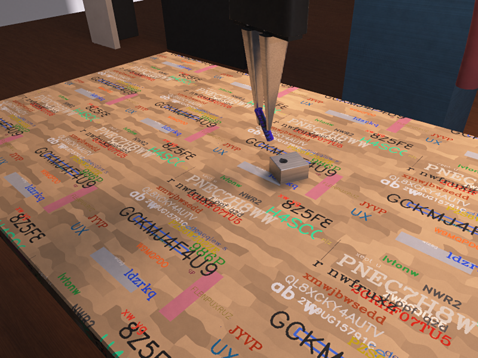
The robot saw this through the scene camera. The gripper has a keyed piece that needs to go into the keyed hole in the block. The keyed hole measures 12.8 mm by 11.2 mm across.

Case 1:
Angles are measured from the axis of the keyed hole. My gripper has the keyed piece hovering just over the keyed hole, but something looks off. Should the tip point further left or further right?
Further left.
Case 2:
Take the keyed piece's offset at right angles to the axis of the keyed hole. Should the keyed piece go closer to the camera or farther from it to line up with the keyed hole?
Closer
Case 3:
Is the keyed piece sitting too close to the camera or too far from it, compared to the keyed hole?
Too far
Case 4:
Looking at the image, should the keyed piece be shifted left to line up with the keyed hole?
No
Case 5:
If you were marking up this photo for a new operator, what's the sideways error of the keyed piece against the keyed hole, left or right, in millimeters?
Left, 17.8 mm
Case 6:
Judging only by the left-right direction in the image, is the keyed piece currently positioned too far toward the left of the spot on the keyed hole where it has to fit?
Yes
